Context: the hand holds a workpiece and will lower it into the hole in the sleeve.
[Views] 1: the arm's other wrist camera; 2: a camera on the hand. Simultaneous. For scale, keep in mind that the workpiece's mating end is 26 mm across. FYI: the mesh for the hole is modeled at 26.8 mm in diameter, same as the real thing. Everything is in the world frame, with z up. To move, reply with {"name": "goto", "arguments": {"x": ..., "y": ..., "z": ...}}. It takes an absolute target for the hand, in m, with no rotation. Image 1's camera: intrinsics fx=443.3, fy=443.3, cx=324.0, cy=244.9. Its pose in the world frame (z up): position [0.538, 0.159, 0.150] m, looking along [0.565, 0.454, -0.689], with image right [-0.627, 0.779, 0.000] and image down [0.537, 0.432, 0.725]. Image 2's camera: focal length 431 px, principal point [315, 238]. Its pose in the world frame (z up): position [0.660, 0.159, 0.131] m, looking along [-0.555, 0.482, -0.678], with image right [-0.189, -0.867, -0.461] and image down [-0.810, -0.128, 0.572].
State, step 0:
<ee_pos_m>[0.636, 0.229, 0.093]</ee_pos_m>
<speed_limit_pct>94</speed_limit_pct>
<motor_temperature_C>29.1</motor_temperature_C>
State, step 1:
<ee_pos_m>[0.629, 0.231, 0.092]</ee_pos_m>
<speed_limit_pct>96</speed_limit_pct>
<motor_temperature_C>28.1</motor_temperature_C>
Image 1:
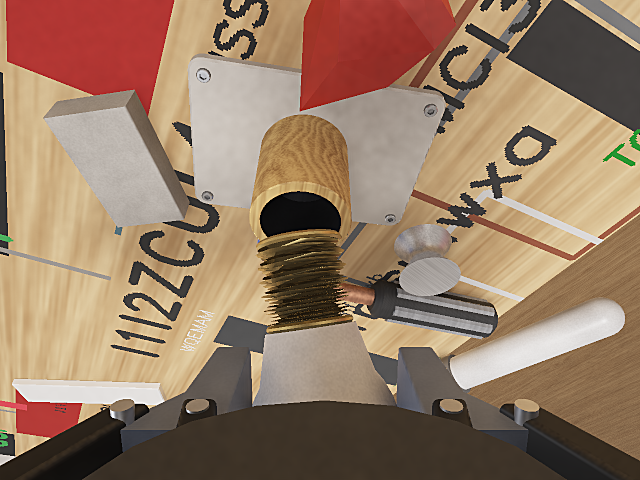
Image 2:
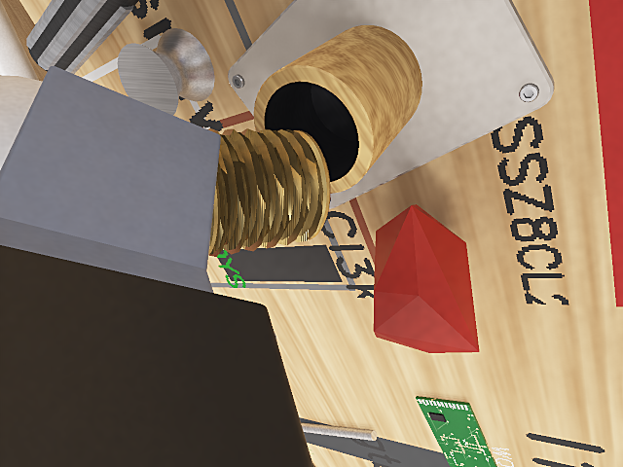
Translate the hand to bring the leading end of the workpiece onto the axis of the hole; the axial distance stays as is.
{"name": "goto", "arguments": {"x": 0.635, "y": 0.236, "z": 0.092}}
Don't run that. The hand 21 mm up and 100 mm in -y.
{"name": "goto", "arguments": {"x": 0.629, "y": 0.131, "z": 0.113}}
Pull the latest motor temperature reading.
28.1 C
